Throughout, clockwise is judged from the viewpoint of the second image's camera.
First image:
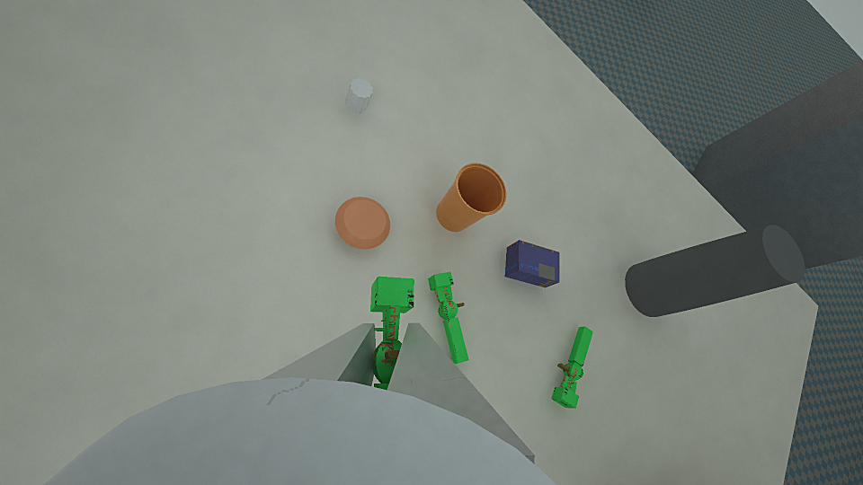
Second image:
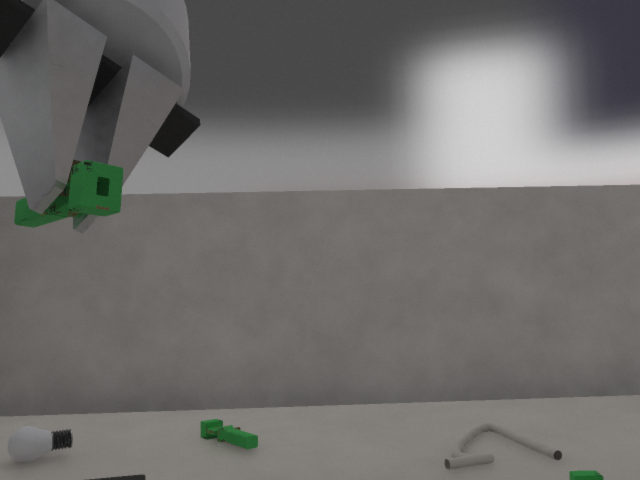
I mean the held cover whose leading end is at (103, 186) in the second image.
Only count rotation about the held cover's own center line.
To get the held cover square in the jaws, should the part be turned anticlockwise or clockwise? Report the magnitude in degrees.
clockwise, 17.6°
